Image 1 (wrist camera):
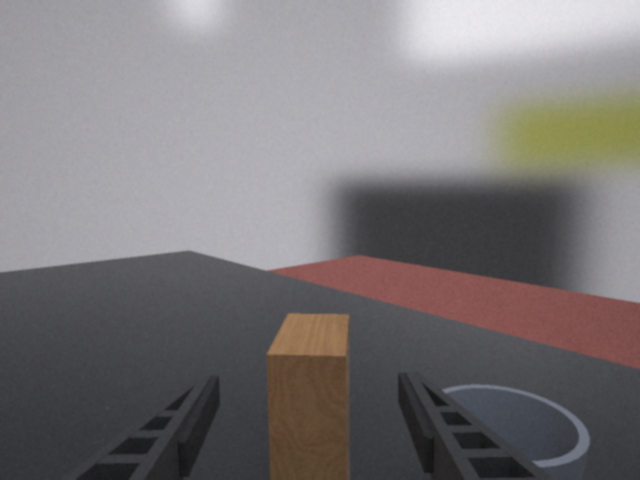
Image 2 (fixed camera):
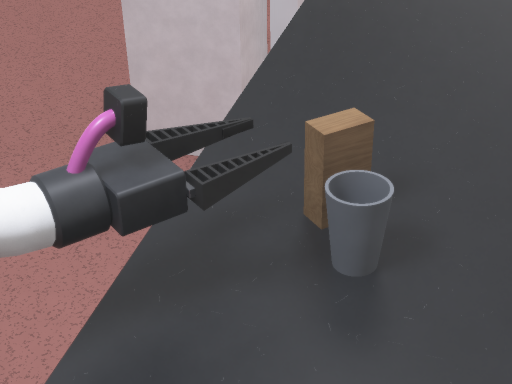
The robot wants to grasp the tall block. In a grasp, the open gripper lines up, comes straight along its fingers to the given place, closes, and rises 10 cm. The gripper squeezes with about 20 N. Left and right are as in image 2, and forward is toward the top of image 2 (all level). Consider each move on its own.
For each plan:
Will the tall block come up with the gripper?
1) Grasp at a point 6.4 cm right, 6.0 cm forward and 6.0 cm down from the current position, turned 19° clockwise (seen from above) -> No.
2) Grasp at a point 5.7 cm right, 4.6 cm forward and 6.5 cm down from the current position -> Yes.
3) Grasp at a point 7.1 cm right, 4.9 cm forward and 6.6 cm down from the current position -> Yes.
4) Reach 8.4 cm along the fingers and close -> No.
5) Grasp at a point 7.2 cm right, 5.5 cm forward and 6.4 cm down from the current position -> Yes.
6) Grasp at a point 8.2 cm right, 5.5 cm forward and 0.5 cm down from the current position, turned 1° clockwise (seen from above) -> No.
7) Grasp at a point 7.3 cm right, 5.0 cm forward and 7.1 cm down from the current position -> Yes.
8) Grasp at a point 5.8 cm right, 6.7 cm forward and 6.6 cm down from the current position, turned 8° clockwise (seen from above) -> No.
